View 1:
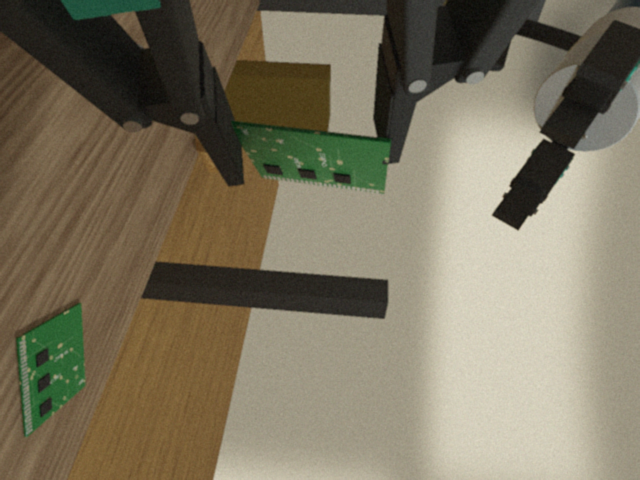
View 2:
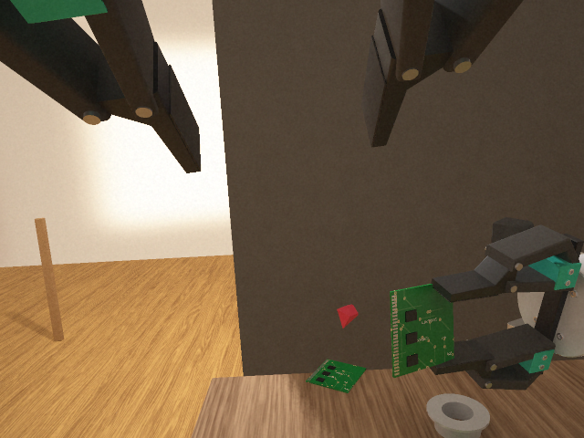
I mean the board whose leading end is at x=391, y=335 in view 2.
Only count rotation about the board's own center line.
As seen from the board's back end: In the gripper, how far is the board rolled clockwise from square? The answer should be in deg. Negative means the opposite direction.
18
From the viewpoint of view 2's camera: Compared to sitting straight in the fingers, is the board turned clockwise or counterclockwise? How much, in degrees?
18° counterclockwise
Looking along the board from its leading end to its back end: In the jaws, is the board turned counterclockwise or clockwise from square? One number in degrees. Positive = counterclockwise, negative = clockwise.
18
